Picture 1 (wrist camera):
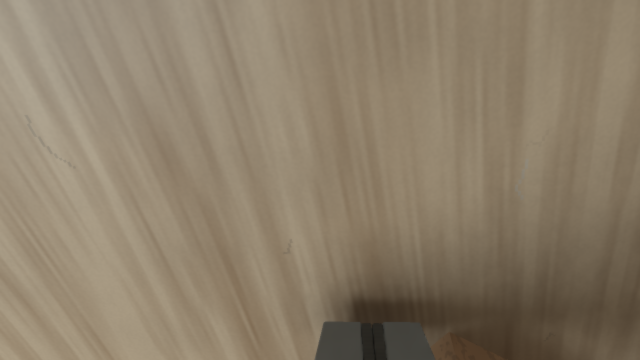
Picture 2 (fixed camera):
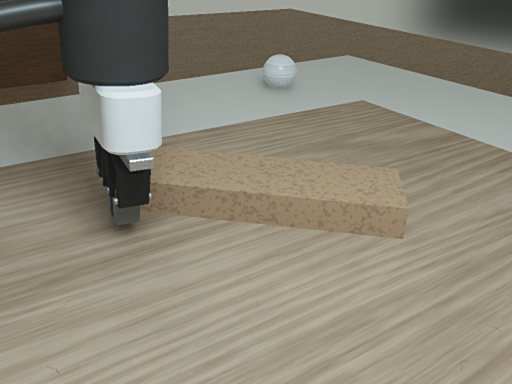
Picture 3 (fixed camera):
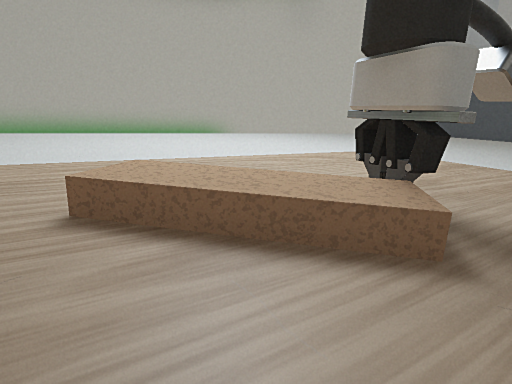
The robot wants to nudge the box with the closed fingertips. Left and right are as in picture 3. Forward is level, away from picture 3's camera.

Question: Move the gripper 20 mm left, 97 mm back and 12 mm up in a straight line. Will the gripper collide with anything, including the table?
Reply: Yes
